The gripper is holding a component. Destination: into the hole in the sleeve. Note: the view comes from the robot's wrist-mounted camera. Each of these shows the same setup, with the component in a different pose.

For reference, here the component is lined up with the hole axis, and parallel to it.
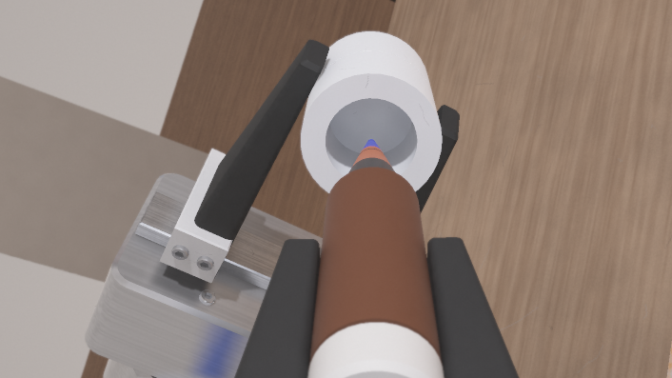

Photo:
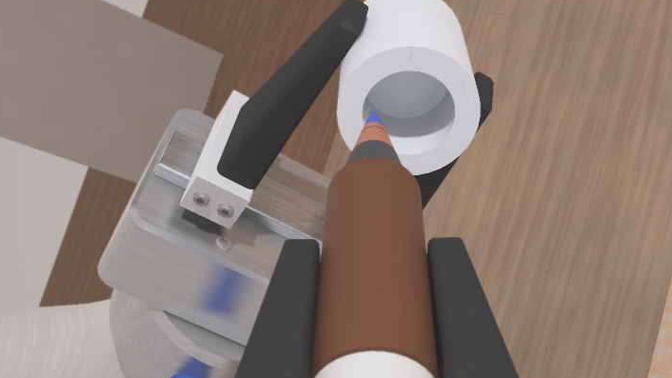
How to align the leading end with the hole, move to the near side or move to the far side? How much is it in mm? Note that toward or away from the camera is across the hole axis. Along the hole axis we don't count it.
far side, 0.9 mm
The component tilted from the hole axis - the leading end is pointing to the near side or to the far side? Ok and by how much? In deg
far side, 1 deg
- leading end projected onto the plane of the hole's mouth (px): (373, 112)

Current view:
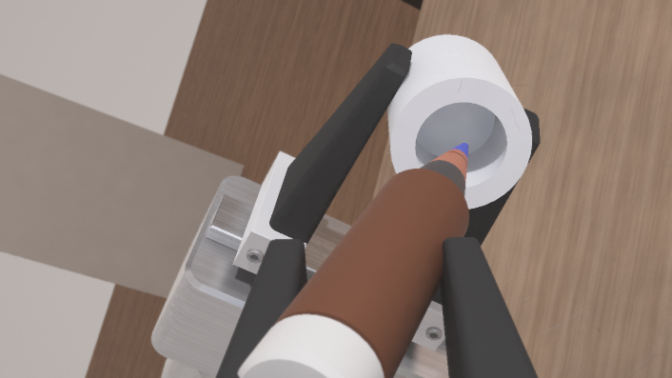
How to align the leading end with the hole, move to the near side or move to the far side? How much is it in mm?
far side, 1.1 mm
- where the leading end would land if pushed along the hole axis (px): (463, 141)

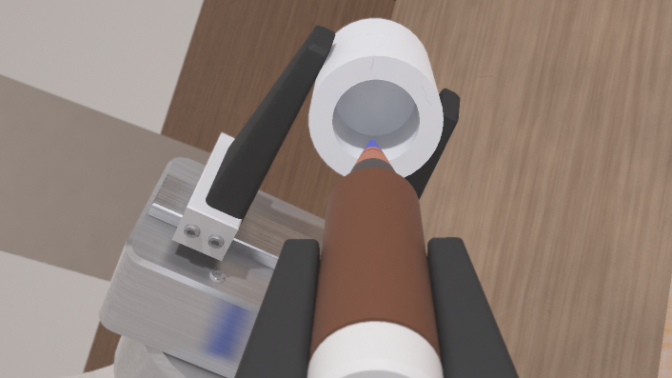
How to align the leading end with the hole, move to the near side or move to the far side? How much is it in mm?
near side, 1.4 mm
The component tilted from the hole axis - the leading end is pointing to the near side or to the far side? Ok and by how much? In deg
0 deg
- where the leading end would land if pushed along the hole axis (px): (372, 127)

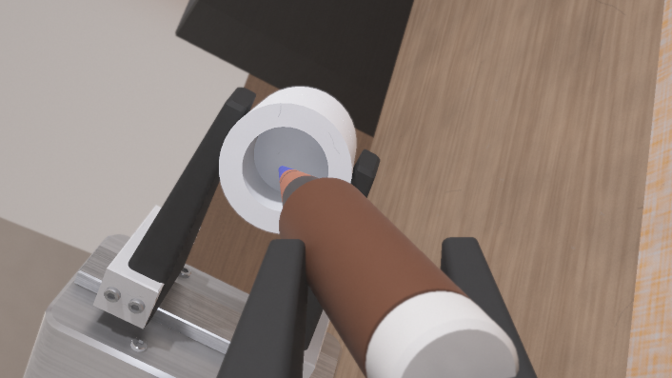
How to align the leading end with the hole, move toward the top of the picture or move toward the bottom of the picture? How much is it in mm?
down, 2.5 mm
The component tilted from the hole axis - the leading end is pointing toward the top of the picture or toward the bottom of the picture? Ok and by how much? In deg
up, 5 deg
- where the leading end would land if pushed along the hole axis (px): (287, 160)

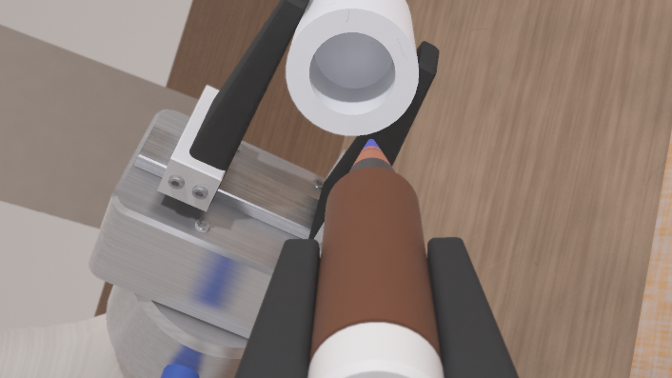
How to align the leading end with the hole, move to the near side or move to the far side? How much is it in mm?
near side, 10.3 mm
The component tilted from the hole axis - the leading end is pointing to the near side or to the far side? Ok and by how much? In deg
far side, 3 deg
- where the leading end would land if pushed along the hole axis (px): (371, 112)

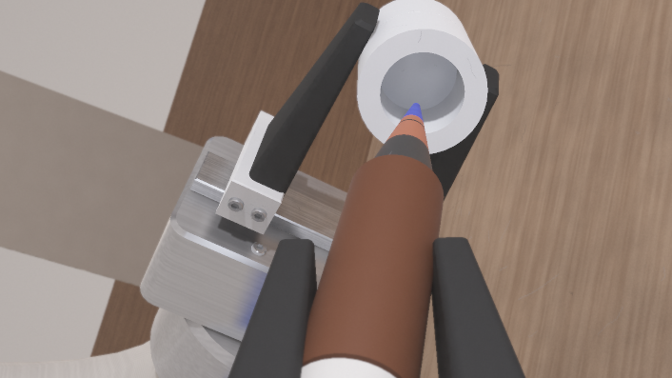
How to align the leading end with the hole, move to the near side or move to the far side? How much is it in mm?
far side, 4.6 mm
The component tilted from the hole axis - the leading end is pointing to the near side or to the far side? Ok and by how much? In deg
near side, 7 deg
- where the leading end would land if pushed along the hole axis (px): (411, 79)

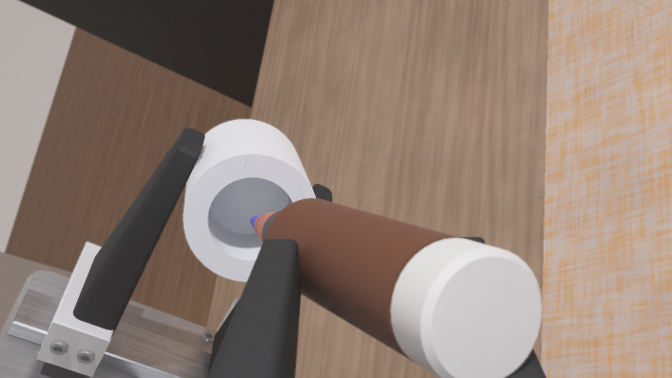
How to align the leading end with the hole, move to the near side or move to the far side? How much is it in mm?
far side, 3.1 mm
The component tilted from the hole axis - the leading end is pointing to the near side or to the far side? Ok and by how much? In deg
far side, 9 deg
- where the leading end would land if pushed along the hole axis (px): (251, 208)
